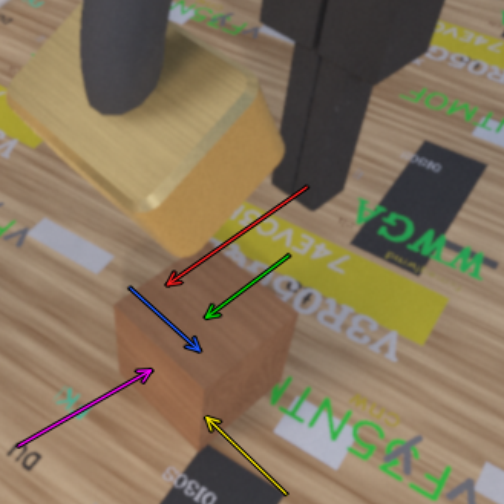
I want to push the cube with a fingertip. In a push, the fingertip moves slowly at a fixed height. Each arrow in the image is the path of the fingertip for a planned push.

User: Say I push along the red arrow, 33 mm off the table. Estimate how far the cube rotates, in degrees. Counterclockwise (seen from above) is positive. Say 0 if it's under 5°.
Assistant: 35
